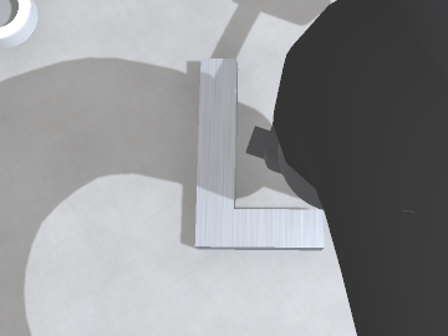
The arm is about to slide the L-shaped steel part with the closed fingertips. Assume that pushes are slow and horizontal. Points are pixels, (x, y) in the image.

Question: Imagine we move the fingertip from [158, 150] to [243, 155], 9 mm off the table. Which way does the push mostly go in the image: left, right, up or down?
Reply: right

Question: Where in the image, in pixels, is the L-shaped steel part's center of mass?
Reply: [236, 176]

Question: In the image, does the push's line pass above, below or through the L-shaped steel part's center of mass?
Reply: Above it

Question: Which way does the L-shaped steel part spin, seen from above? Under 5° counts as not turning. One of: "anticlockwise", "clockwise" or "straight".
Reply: clockwise
